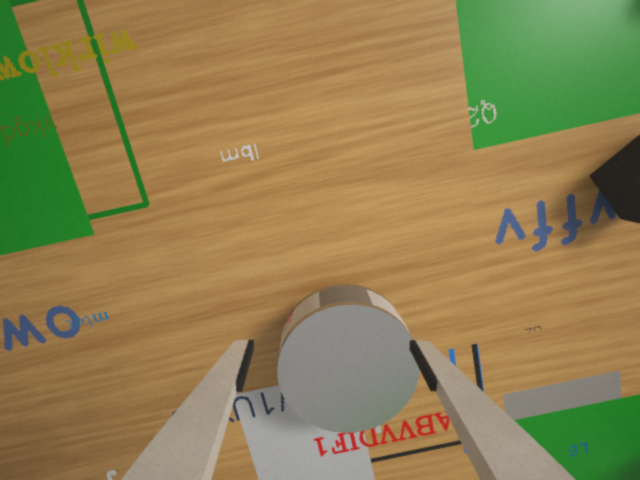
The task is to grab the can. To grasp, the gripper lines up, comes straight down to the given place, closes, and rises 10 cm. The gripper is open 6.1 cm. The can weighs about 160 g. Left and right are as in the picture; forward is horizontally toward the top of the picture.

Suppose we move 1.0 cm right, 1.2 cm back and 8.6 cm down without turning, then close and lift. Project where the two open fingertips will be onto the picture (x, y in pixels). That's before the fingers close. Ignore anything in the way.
(291, 292) and (389, 293)

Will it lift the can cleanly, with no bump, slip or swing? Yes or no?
No
